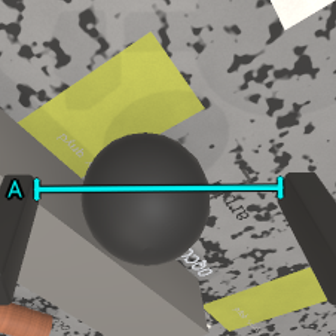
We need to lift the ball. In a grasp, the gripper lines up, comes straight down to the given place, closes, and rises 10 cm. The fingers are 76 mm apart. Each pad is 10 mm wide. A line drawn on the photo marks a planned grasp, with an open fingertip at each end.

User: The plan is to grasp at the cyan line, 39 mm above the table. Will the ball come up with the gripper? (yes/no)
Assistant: no
